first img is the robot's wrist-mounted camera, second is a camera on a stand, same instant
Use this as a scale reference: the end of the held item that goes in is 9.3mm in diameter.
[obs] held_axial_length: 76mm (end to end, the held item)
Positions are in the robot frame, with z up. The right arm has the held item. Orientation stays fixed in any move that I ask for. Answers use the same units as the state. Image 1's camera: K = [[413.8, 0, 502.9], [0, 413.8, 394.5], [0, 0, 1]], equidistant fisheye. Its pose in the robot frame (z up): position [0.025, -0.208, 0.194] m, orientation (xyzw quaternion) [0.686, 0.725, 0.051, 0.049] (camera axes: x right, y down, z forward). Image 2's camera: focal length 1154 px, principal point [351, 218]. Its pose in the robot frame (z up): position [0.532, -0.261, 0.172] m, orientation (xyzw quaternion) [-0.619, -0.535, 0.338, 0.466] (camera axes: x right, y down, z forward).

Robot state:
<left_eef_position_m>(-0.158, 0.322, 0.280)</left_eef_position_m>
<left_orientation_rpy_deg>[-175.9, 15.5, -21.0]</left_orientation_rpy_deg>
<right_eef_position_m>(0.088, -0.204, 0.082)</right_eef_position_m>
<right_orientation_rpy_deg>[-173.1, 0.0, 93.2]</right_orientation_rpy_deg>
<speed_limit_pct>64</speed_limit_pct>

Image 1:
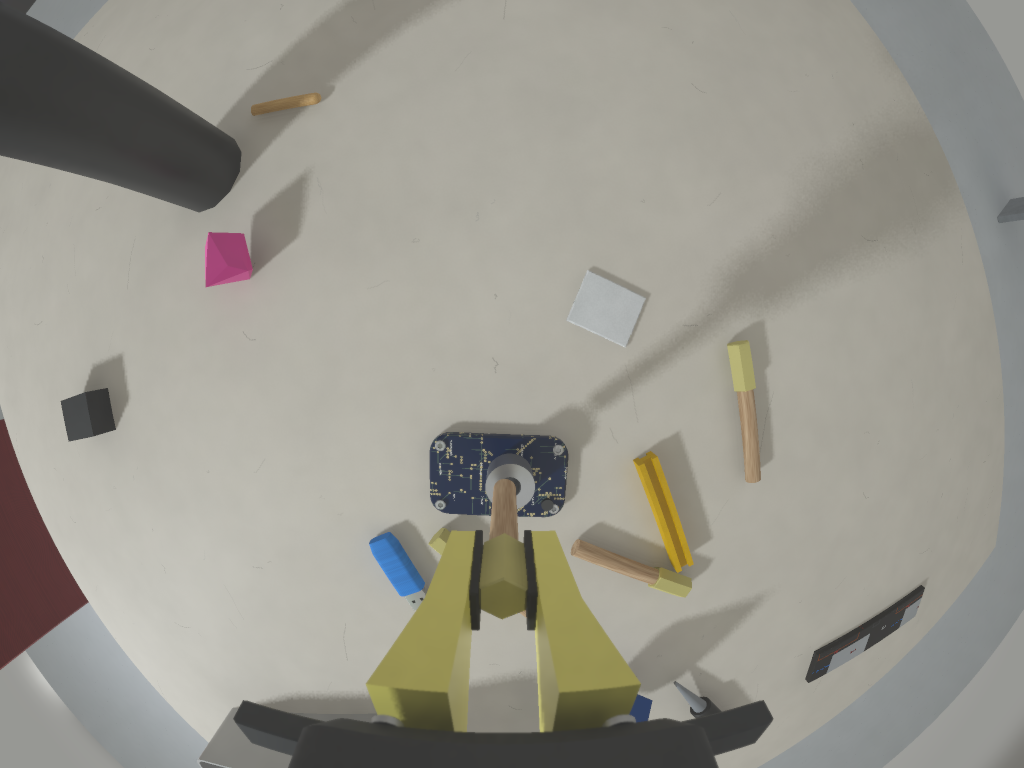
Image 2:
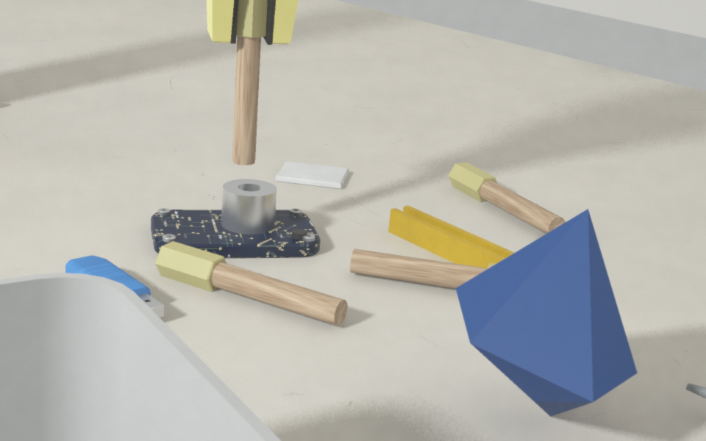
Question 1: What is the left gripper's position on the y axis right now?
0.322

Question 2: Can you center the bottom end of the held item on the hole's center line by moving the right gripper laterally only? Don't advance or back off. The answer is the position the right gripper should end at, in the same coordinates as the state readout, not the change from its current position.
(0.091, -0.201, 0.082)

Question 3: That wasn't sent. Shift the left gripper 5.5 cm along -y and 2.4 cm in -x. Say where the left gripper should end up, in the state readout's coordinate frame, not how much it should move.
(-0.182, 0.267, 0.280)
